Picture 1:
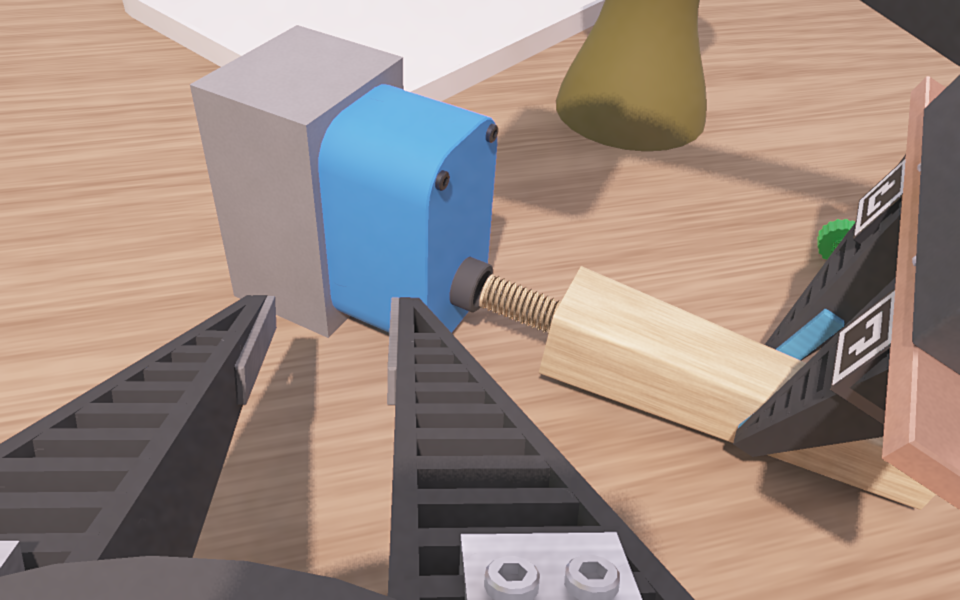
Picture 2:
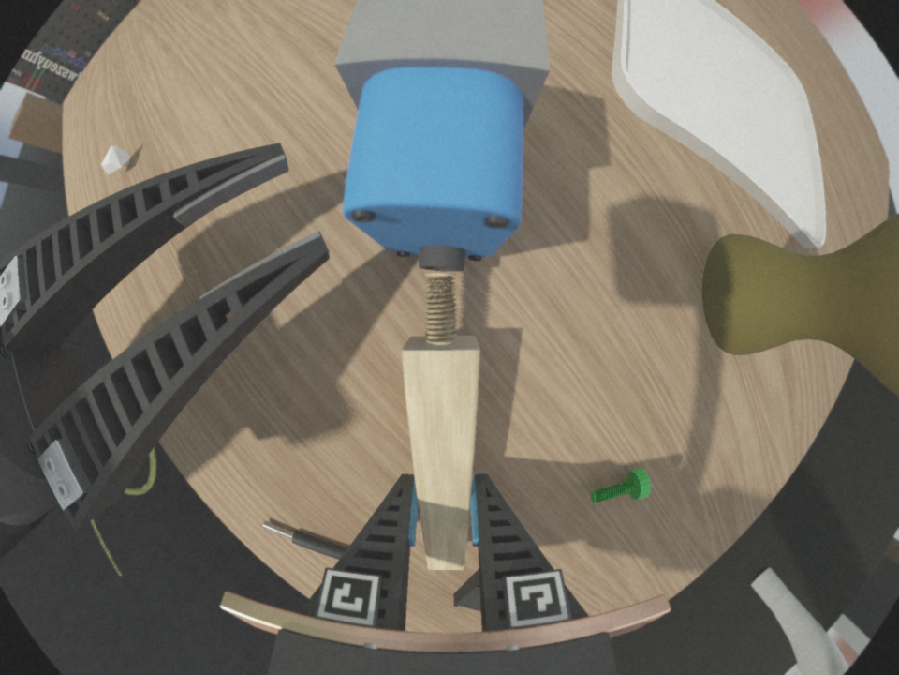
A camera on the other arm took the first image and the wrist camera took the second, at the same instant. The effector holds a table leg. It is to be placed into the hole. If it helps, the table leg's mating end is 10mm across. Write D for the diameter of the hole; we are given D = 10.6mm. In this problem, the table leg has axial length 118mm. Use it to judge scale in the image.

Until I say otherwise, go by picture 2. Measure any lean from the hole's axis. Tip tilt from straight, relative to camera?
3.9° toward the camera.

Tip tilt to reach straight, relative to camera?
3.9° away from the camera.

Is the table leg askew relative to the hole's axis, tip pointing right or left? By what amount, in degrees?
left, 4.3°
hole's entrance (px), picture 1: (482, 288)
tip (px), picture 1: (486, 290)
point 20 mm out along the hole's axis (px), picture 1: (549, 315)
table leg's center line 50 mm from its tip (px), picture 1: (663, 360)
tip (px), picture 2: (440, 273)
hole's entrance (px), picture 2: (441, 269)
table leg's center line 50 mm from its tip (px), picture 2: (443, 425)
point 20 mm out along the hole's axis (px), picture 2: (437, 334)
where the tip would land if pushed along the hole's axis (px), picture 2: (441, 269)
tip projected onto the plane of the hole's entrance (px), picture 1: (482, 288)
